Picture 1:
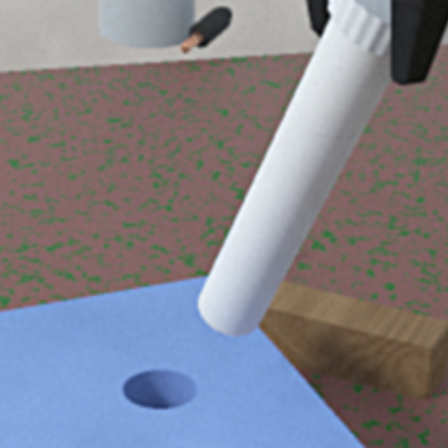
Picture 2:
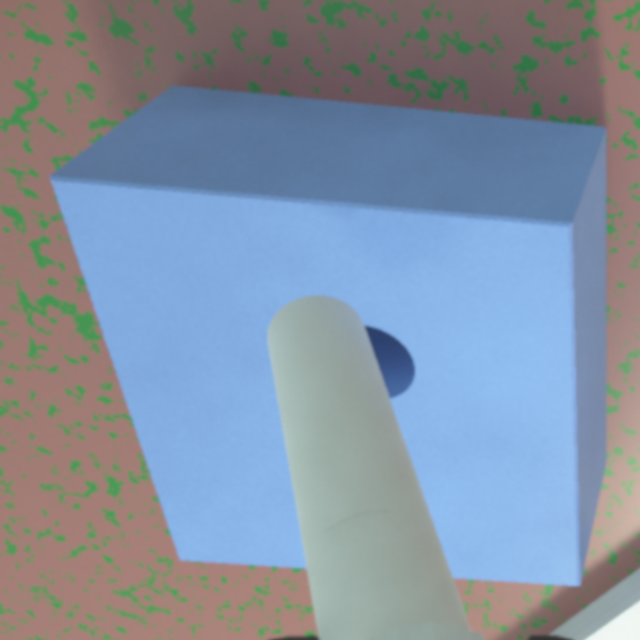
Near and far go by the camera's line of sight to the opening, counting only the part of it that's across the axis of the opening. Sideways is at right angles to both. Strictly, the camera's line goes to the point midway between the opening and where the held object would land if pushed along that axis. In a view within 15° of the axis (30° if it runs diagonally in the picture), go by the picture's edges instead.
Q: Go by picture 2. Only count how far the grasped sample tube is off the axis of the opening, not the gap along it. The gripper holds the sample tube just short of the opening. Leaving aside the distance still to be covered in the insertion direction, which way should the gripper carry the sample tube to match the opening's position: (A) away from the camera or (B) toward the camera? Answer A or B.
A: A

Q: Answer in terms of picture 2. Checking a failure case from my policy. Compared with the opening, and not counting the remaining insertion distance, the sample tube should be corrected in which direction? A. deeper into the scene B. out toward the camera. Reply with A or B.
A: A

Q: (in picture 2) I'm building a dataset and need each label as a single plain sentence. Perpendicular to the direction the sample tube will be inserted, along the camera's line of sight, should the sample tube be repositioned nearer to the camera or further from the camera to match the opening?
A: It should be repositioned further from the camera.

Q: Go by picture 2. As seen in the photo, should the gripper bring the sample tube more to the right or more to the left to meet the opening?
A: It should bring it more to the right.

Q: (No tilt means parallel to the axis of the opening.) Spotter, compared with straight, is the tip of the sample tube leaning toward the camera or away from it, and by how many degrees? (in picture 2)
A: Away from the camera, 21°

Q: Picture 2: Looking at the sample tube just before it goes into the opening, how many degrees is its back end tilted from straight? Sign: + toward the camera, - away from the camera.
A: +21°

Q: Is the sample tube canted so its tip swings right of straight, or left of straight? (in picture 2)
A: Left

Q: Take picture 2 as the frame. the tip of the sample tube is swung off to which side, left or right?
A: left
